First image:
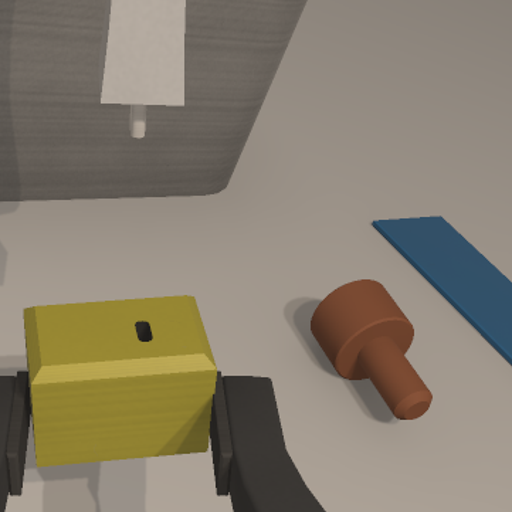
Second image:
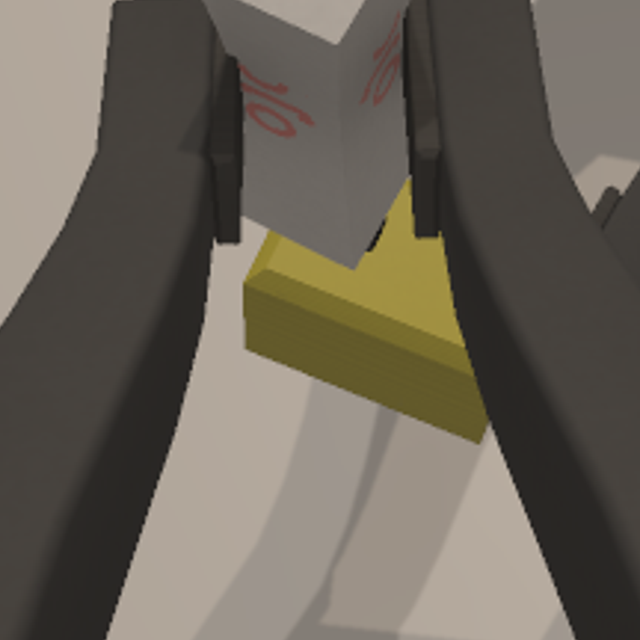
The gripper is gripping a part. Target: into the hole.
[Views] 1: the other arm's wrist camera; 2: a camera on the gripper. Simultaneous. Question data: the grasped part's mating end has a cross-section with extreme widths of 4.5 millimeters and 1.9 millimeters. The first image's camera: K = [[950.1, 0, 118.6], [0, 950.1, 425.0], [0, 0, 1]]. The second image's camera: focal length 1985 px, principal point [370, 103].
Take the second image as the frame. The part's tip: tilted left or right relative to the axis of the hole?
Right
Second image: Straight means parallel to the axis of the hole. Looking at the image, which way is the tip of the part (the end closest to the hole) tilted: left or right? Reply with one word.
right
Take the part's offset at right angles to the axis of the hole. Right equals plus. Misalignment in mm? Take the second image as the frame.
-3.3 mm
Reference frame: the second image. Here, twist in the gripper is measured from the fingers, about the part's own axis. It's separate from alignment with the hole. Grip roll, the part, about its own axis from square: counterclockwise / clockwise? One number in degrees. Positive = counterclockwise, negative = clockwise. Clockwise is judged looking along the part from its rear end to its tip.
-30
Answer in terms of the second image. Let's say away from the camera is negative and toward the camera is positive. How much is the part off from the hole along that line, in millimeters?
+10.5 mm
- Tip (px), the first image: [136, 131]
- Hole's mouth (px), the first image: [143, 331]
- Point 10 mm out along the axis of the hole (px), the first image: [146, 275]
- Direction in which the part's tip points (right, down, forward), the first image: [-0.05, 0.76, 0.65]
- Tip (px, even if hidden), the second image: [336, 208]
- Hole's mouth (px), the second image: [370, 230]
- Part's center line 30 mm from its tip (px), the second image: [321, 42]
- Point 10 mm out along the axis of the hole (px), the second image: [375, 185]
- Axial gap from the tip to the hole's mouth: 25.8 mm
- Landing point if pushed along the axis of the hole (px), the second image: [327, 326]
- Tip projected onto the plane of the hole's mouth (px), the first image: [132, 286]
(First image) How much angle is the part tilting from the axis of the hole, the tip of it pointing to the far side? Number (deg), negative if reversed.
-4
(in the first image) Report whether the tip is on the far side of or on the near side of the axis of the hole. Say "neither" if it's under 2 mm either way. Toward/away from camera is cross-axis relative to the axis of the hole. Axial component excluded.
Far side
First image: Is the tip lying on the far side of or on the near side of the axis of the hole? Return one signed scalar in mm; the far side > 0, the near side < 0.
10.8
